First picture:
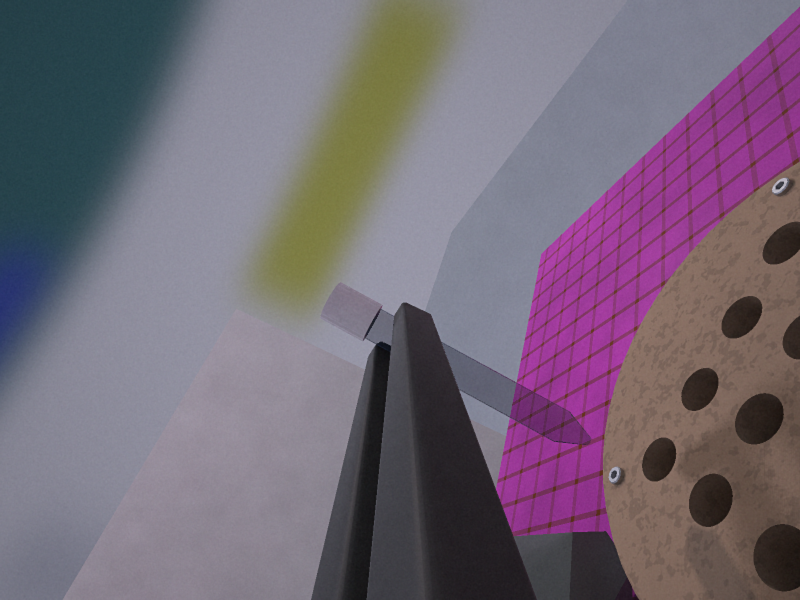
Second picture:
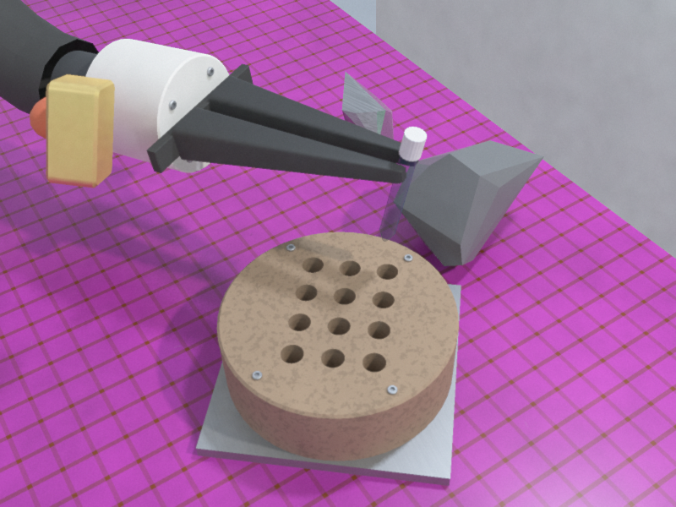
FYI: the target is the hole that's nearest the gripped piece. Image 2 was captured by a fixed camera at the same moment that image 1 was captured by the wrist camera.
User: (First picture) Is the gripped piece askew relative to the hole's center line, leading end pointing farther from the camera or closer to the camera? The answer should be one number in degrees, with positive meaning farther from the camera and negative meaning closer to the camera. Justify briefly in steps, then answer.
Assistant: If it were straight, the gripped piece would be seen about 59° from end-on
It's seen about 69° from end-on
Its back end leans 69 - 59 = 10° farther from the camera, so its leading end points closer to the camera
Answer: -10

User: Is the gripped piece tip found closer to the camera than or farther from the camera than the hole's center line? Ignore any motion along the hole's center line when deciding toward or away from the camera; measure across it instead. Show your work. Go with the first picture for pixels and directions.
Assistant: The first picture: leading end at (588, 441), hole at (658, 459)
The second picture: leading end at (384, 240), hole at (387, 271)
Let g be the gap along the axis, d the offset away from the first picture's camera, and s the offset downward in the first picture
s ≈ 3.6 mm
In the first picture it looks 15.5 mm out along the axis: 0.8 g + 0.6 d - 0.01 s = 15.5
In the second picture it looks -1.9 mm across the axis (right is positive): 1.0 d - 0.08 s = -1.9
Solving: g = 20.6 mm, d = -1.6 mm
Answer: closer
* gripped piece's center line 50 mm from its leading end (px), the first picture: (413, 345)
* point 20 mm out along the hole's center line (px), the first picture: (593, 427)
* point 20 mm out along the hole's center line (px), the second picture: (388, 245)
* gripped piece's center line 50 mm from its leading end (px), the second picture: (404, 171)
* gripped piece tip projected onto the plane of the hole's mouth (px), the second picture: (384, 266)
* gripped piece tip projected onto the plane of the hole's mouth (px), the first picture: (656, 474)

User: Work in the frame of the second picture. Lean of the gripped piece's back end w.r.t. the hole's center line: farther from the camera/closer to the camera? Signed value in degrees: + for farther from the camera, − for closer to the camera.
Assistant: -2

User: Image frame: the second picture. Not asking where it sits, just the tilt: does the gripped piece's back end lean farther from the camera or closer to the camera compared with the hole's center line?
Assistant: closer
